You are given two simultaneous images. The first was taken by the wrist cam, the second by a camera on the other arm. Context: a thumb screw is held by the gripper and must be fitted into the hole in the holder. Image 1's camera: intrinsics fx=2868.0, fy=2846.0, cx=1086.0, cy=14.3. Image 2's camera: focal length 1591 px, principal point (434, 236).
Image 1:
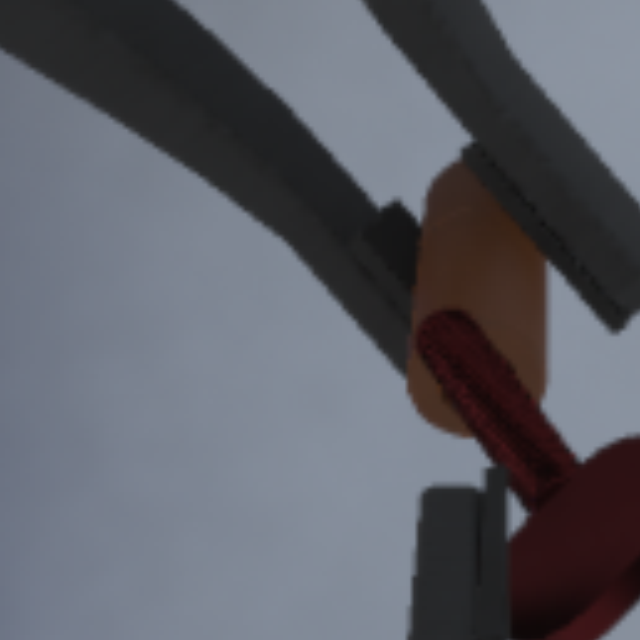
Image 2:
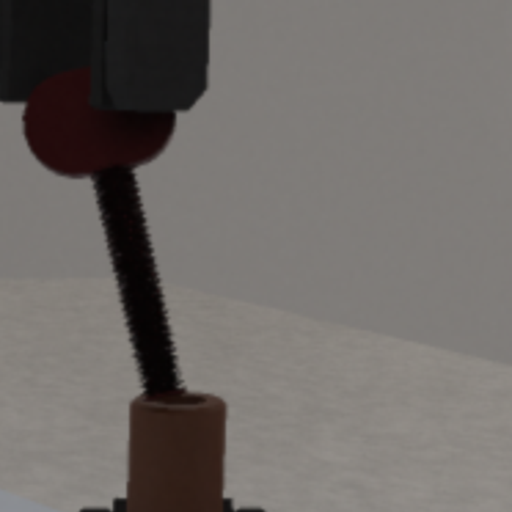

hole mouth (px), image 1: (477, 382)
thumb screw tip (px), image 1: (445, 334)
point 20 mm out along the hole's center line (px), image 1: (466, 567)
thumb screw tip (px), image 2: (165, 397)
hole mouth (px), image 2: (178, 399)
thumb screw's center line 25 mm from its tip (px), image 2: (99, 115)
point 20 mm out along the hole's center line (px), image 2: (187, 171)
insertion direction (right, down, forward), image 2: [-0.05, 0.99, 0.09]
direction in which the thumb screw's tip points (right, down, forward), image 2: [0.25, 0.96, -0.10]
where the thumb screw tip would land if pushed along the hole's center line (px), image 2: (164, 409)
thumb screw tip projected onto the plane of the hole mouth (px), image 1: (445, 326)
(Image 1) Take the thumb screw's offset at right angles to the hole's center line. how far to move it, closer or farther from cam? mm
farther, 3.8 mm
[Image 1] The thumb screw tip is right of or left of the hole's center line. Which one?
left
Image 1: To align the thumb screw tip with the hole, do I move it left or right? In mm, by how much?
right, 2.1 mm
